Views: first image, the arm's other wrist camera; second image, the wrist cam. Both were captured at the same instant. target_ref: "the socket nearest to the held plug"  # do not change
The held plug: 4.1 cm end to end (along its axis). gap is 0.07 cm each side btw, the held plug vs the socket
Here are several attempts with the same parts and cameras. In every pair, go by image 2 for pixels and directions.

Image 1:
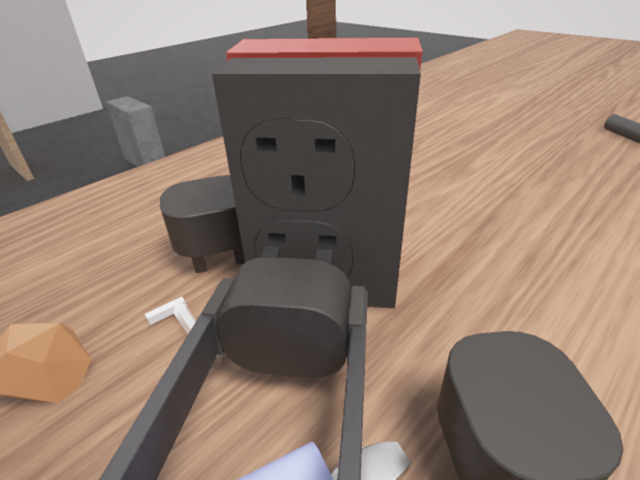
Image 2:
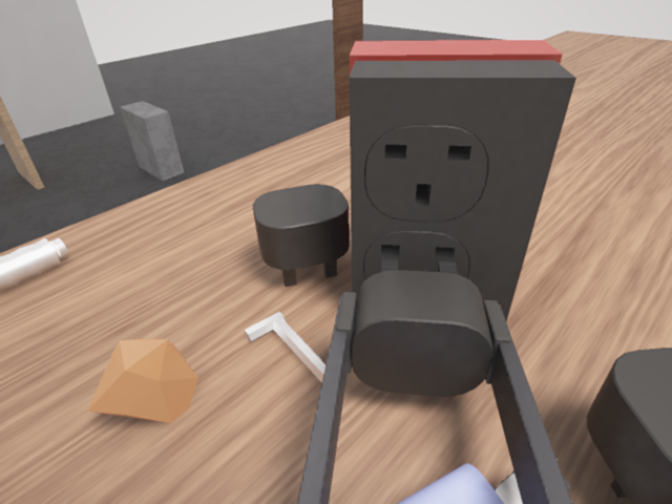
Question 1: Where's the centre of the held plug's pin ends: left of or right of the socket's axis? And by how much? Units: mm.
0.0 mm
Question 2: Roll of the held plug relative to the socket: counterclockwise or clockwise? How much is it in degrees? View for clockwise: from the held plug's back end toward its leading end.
0.0°
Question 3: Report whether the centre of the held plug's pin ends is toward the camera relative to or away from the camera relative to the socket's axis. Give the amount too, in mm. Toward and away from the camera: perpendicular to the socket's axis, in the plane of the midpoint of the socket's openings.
0.0 mm
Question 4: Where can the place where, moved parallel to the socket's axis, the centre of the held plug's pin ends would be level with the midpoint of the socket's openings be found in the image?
(415, 269)

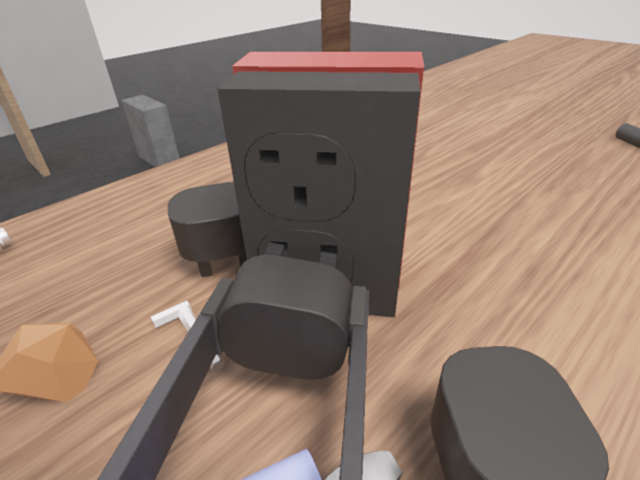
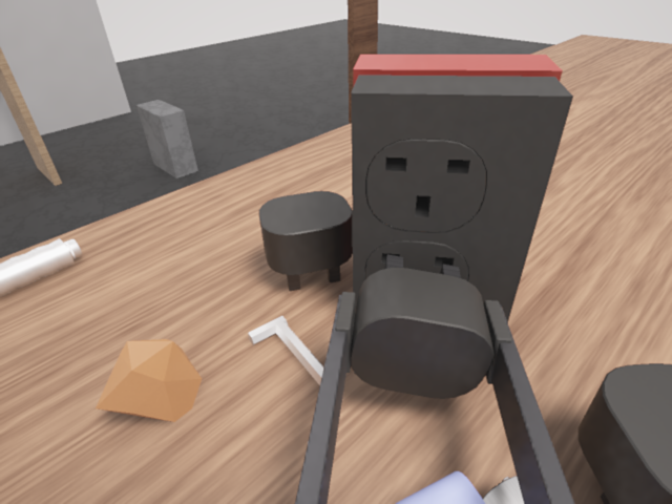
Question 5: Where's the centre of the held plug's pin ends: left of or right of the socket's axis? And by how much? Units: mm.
Right, 0.2 mm
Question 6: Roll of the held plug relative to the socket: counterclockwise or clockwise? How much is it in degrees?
Clockwise, 8.9°
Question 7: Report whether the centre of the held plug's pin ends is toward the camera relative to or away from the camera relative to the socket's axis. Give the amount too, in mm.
Toward, 5.3 mm
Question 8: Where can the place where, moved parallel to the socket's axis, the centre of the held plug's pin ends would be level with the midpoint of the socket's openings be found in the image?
(416, 268)
